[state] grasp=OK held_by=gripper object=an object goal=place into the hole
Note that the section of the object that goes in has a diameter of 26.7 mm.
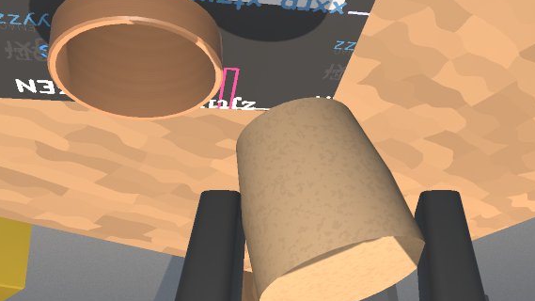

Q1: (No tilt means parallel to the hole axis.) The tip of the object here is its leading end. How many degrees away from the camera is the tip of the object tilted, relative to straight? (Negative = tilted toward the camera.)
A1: 3°
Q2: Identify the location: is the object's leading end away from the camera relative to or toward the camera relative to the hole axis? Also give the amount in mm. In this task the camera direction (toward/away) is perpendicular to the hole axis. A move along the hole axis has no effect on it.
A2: away, 2.5 mm
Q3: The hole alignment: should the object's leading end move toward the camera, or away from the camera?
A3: toward
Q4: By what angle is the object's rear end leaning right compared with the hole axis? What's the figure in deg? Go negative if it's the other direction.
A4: 11
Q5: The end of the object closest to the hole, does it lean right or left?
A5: It leans left.
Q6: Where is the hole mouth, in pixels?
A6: (138, 75)
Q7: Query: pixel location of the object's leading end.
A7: (295, 136)
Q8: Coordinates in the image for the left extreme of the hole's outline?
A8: (57, 75)
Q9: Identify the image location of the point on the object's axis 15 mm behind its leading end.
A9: (320, 207)
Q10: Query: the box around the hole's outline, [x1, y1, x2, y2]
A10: [55, 23, 215, 117]
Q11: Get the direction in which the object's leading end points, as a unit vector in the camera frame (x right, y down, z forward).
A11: [-0.31, -0.84, 0.45]
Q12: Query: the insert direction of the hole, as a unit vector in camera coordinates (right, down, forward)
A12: [-0.11, -0.89, 0.45]
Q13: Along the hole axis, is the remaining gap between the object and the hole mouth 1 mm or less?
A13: no
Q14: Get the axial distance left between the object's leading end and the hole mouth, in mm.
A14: 11.7 mm
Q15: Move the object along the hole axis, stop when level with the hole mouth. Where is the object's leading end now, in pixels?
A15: (290, 83)
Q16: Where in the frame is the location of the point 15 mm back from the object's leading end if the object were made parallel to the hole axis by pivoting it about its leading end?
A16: (302, 211)
